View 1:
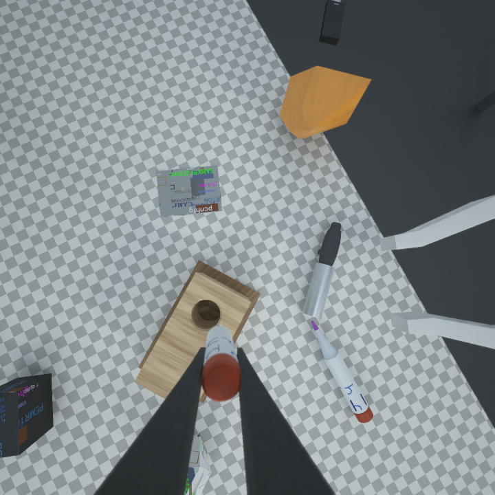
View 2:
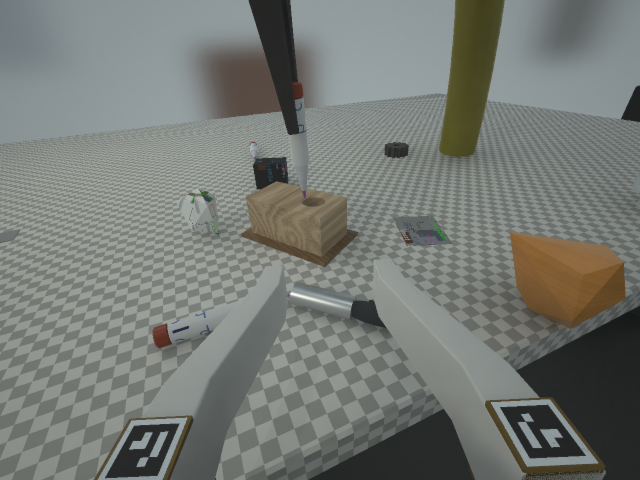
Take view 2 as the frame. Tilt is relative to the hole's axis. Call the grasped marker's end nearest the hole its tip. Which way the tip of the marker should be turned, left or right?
It should be turned to the left.
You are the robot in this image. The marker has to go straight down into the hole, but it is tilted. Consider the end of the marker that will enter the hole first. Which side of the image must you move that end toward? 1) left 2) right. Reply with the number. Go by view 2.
1
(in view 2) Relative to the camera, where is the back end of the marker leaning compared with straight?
Toward the camera
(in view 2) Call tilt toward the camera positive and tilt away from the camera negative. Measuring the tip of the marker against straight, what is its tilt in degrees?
-4°
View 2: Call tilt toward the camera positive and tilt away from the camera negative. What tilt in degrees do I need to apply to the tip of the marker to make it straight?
+4°
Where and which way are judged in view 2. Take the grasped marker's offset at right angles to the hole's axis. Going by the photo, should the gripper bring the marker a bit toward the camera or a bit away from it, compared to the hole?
A bit away from the camera, 8.8 mm.
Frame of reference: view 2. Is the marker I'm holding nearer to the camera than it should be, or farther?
It's nearer than it should be.
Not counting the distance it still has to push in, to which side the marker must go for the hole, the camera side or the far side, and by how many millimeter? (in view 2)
To the far side, 8.8 mm.
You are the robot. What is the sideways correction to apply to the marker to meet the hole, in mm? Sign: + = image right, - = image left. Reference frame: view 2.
+8.2 mm
